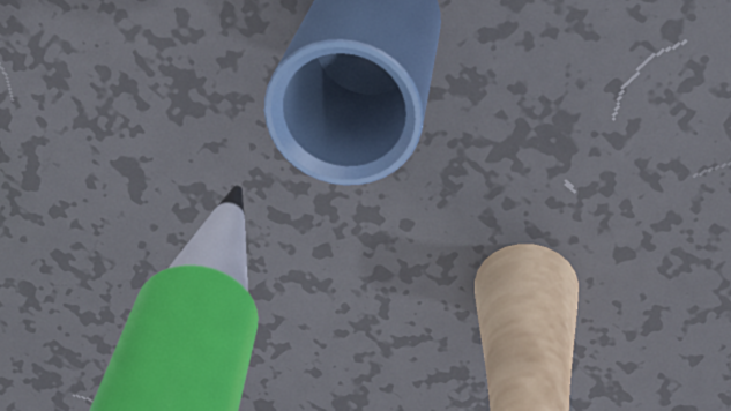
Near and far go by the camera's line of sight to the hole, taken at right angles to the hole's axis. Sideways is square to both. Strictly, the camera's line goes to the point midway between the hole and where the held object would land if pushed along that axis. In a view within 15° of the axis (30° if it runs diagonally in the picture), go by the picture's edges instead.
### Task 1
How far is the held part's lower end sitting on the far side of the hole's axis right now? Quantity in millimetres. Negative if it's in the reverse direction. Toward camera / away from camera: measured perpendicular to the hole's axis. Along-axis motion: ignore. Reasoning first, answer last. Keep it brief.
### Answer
Leading end at x=237, y=189, hole at x=342, y=115
Gap along the axis ≈ 17.3 mm
Pushed straight in, it lands at x=259, y=145
Its miss has a component of 60.9 px to the far side
Scale that way ≈ 4.61 px/mm
Offset = 60.9 / 4.61 = 13.2 mm
Final answer: +13.2
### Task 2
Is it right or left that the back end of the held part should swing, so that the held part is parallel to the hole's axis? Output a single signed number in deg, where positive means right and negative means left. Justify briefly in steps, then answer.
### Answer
Leading end at x=237, y=189
50 mm back along its center line: x=174, y=385
If it were straight, that would be at x=143, y=375
The difference has a component of 32.3 px right
At about 7.59 px/mm, that's 32.3 / 7.59 = 4.3 mm
Its back end leans asin(4.3 / 50) = 5° that way, so its leading end points left
Final answer: -5
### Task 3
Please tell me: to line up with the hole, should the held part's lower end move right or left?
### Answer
right
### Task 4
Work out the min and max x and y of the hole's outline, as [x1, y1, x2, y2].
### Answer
[280, 57, 404, 171]
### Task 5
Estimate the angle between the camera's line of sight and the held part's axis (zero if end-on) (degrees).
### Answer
33
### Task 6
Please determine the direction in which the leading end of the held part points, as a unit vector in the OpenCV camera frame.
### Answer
[0.03, -0.42, 0.91]
